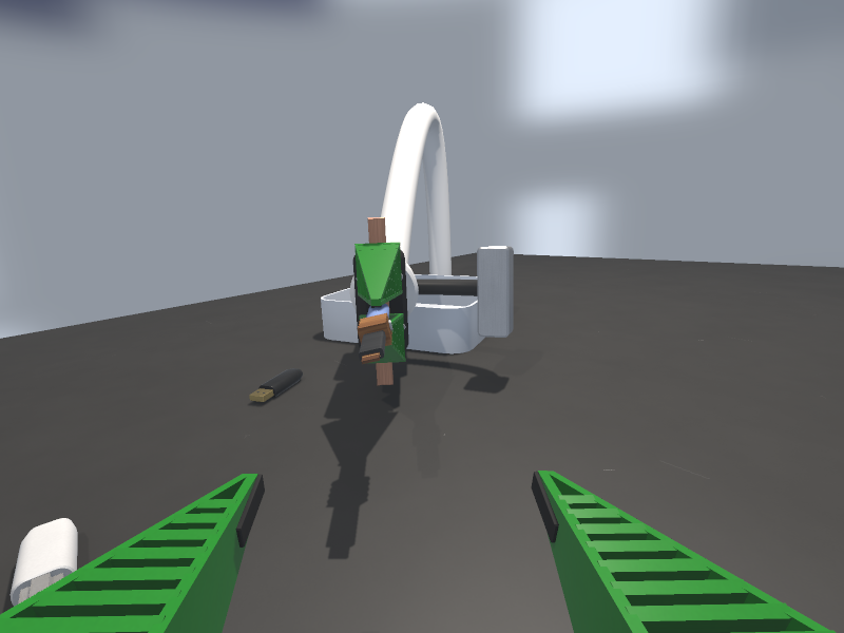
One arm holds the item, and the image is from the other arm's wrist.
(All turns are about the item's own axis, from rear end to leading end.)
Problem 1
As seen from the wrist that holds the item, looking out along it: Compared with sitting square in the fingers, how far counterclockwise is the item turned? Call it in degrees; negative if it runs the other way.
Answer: -11
